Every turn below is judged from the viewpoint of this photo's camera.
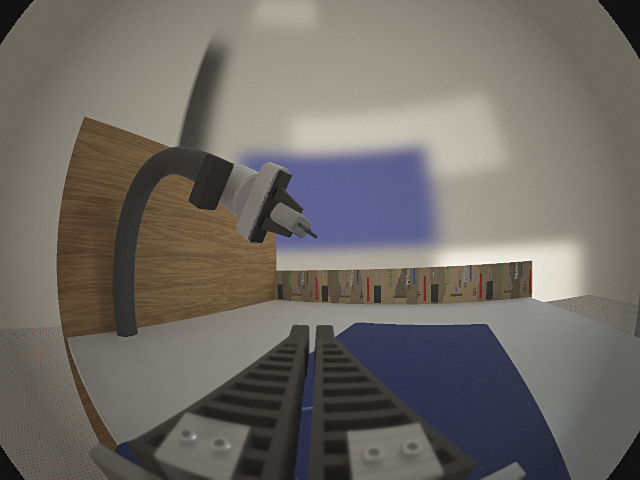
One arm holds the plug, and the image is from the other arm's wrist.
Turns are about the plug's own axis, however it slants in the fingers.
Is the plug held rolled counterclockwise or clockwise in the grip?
clockwise

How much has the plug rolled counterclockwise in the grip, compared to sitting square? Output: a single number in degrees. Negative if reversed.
-16
